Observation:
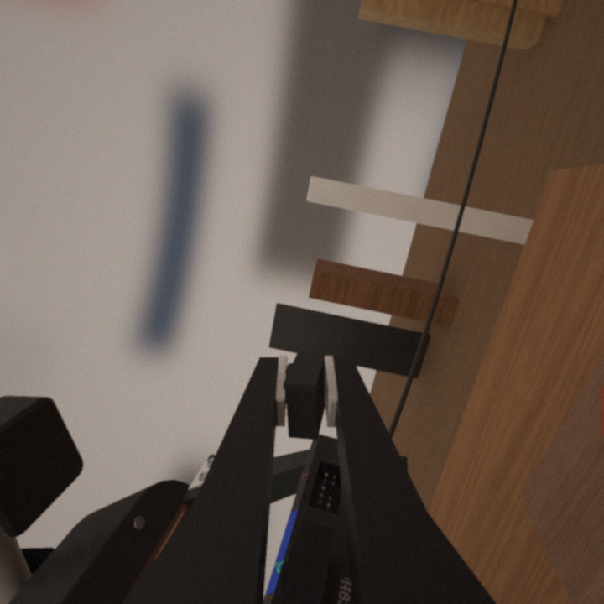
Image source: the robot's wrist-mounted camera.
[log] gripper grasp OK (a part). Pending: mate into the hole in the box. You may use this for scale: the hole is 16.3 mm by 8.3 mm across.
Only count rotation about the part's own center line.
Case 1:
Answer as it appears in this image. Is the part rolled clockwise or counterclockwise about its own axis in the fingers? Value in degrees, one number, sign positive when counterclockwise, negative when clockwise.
-11
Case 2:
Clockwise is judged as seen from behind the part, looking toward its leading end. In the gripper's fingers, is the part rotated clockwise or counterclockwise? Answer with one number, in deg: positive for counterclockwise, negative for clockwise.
-11
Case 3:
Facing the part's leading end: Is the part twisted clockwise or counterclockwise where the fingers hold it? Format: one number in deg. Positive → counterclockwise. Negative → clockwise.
11
